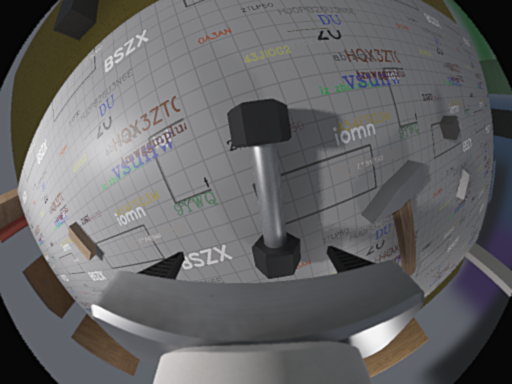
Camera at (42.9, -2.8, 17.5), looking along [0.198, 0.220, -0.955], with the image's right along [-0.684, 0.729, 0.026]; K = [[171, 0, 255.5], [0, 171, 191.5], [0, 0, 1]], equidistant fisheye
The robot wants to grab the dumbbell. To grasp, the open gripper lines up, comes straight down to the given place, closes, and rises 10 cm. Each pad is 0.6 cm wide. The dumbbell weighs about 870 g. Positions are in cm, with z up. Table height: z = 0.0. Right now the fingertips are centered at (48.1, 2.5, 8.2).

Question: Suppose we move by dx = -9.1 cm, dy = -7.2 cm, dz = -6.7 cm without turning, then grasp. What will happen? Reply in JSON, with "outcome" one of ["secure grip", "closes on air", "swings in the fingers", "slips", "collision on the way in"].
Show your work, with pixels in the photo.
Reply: Open fingertips: (209, 100) and (317, 100)
Their height above the table: 1.5 cm
Way in: clear.
Between the pads: nothing. They close 0.3 cm to the side of it.
Answer: {"outcome": "closes on air"}
